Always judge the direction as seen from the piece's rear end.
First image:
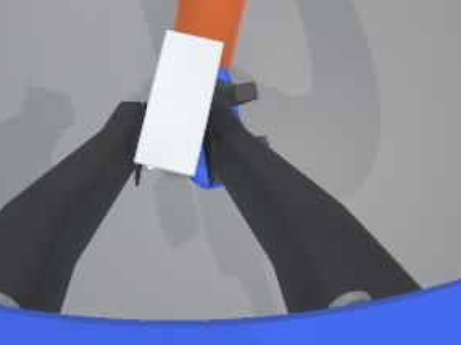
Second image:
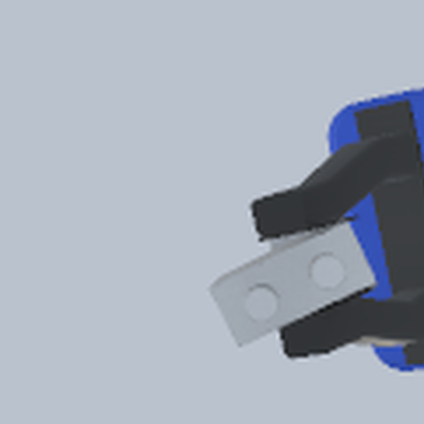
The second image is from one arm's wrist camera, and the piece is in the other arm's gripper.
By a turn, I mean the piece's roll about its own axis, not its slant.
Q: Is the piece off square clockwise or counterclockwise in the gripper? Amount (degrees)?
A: clockwise, 13°
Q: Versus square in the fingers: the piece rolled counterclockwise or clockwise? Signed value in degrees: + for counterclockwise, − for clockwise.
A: -13
